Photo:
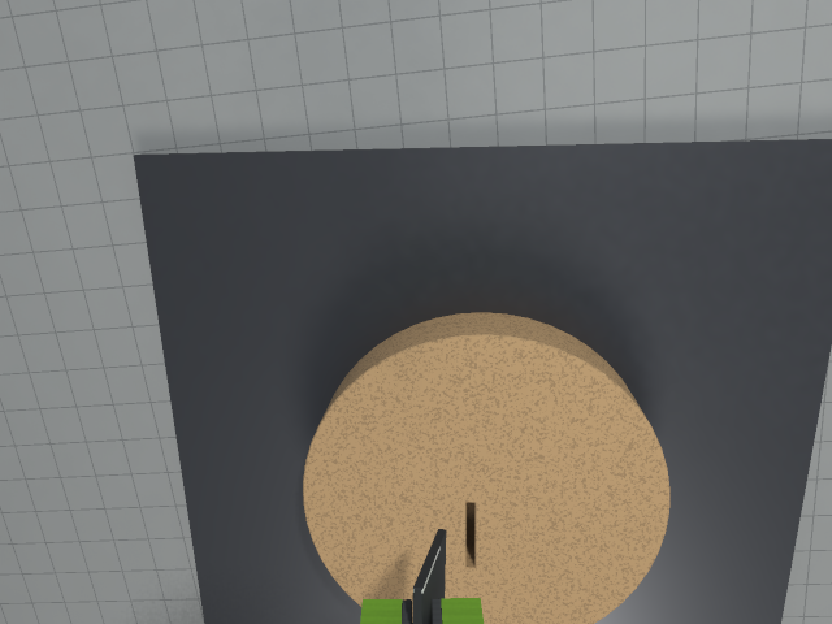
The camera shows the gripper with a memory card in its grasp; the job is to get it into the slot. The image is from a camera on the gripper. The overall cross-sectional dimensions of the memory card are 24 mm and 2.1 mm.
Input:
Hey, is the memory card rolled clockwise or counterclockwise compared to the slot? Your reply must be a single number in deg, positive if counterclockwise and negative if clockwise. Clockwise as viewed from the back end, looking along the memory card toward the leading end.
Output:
-1
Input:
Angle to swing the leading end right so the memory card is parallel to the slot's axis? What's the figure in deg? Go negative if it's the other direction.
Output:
-7
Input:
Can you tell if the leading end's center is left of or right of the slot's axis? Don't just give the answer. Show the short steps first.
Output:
Leading end at x=441, y=574, slot at x=470, y=536
Gap along the axis ≈ 39.9 mm
Pushed straight in, it lands at x=446, y=487
Its miss has a component of 25.2 px left
Scale that way ≈ 3.1 px/mm
Offset = 25.2 / 3.1 = 8.1 mm
Answer: left
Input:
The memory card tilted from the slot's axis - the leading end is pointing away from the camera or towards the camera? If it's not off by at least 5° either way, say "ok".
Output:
away
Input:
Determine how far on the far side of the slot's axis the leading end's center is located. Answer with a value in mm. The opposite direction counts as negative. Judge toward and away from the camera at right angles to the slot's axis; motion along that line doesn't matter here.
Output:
-17.7
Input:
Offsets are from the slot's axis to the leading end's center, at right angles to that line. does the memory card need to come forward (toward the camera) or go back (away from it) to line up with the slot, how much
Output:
back, 17.7 mm
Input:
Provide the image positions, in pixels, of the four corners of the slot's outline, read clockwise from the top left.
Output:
x=466, y=502, x=475, y=503, x=475, y=568, x=466, y=567
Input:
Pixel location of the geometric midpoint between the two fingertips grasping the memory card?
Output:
x=421, y=622
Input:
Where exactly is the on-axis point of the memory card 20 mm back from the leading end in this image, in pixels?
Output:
x=427, y=615
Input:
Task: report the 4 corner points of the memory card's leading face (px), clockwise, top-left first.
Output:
x=438, y=528, x=446, y=529, x=444, y=620, x=436, y=619
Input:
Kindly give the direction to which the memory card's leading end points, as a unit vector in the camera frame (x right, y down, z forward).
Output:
[0.20, -0.04, 0.98]
